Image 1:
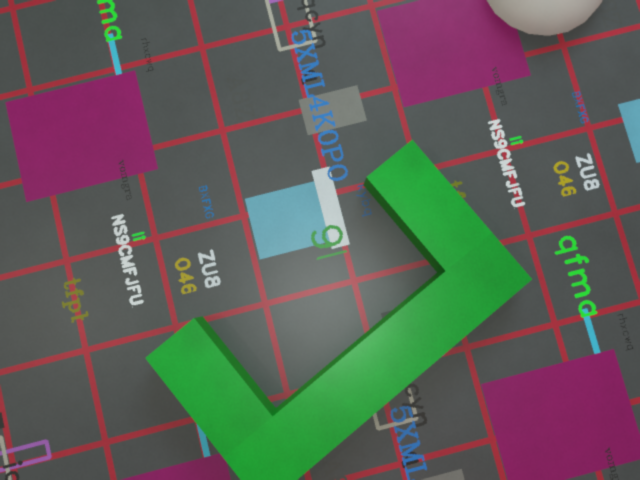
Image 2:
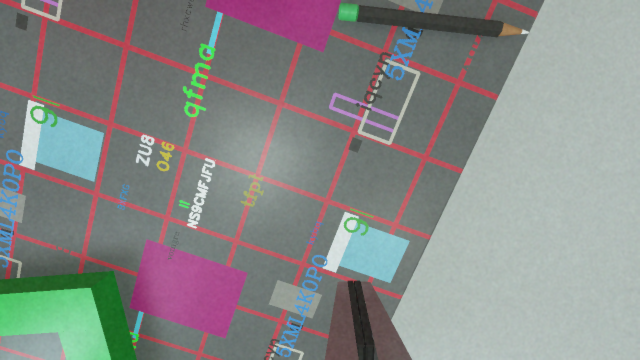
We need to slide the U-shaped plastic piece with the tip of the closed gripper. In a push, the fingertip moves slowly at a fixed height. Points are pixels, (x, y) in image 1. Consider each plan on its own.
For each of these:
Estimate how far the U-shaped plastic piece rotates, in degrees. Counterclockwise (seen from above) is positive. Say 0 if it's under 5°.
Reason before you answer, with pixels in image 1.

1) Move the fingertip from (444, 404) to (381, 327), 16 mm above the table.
Center of mass: (353, 335)
Looking along the push, its line passes 13 mm right of the center of mass.
Pushing on the right turns it counterclockwise.
Answer: 9

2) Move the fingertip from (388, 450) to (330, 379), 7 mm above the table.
Center of mass: (353, 335)
Looking along the push, its line passes 23 mm left of the center of mass.
Pushing on the left turns it clockwise.
Answer: -13

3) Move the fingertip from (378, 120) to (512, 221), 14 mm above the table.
Center of mass: (353, 335)
Looking along the push, its line passes 94 mm left of the center of mass.
Pushing on the left turns it clockwise.
Answer: -26
